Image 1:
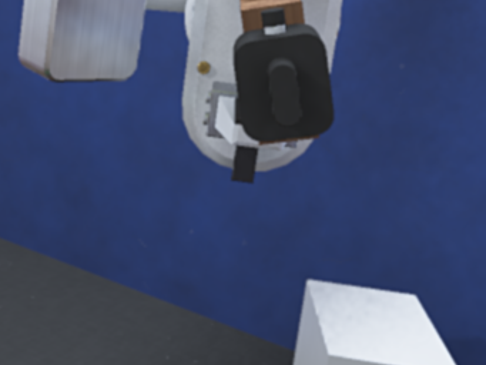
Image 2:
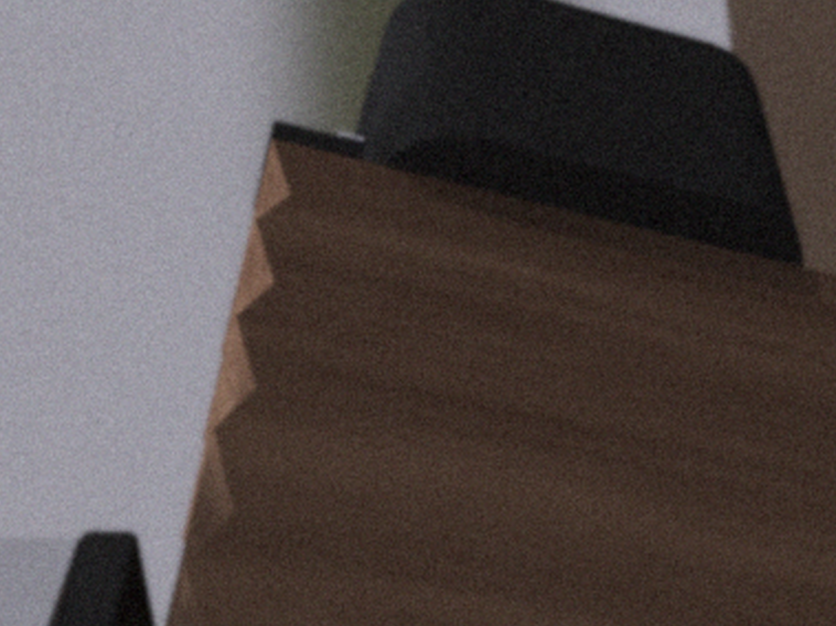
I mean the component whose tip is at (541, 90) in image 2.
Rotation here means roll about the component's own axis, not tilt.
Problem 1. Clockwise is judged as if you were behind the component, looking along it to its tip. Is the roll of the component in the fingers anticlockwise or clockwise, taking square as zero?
Clockwise

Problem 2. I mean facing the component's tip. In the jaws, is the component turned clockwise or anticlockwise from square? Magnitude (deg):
Anticlockwise, 15°

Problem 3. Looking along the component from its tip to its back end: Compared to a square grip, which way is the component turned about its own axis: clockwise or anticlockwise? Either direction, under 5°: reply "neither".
Anticlockwise

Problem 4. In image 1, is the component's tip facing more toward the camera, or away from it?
Toward
